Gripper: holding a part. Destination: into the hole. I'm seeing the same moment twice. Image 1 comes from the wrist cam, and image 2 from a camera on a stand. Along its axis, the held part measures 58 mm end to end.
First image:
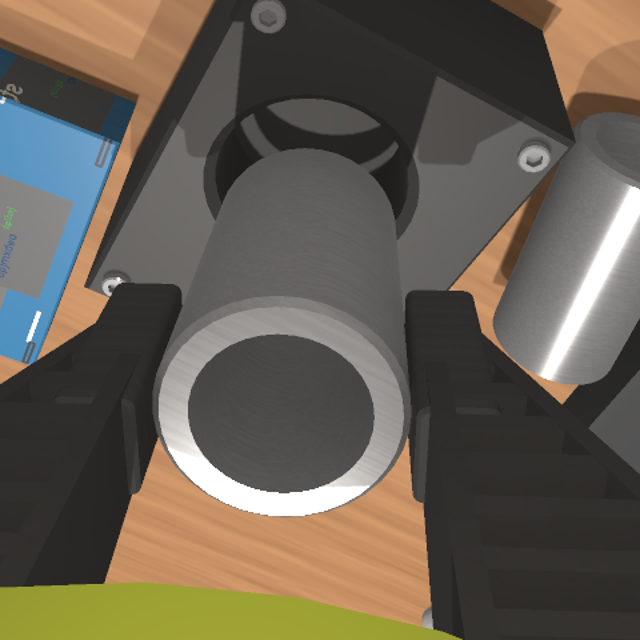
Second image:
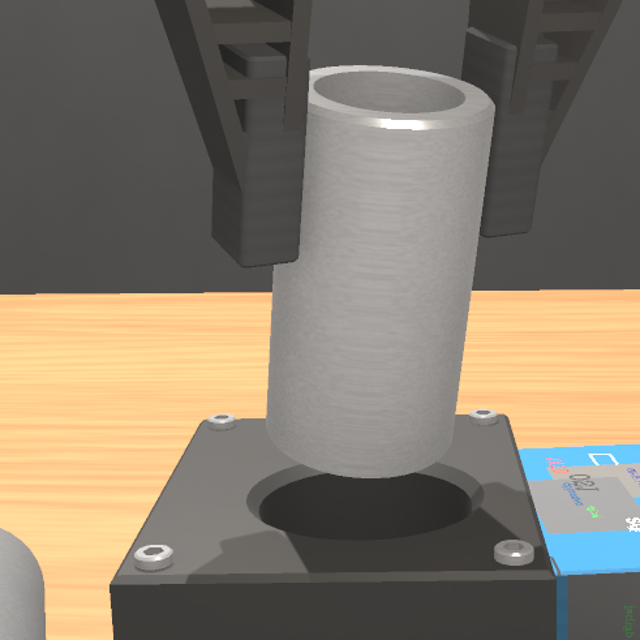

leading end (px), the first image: [306, 233]
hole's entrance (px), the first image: [311, 189]
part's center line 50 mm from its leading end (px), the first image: [285, 383]
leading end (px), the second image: [359, 426]
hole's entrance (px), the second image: [365, 493]
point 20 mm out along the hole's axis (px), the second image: [361, 380]
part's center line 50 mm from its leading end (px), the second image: [384, 140]
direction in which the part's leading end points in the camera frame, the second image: [-0.07, 0.90, 0.44]
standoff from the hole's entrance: 12 mm
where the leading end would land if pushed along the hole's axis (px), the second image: [361, 491]
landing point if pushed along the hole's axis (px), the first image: [310, 195]
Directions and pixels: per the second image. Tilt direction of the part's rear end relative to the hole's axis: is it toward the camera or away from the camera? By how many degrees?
toward, 14 degrees
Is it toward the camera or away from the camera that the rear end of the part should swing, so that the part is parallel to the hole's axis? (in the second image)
away
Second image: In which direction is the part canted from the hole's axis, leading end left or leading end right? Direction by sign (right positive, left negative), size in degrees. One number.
-6
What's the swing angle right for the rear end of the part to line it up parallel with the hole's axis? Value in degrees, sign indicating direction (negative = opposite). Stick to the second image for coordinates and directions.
-6
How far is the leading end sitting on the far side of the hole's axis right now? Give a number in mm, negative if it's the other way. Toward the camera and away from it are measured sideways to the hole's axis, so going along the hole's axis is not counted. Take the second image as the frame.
1
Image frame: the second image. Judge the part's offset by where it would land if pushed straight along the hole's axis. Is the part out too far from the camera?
Yes
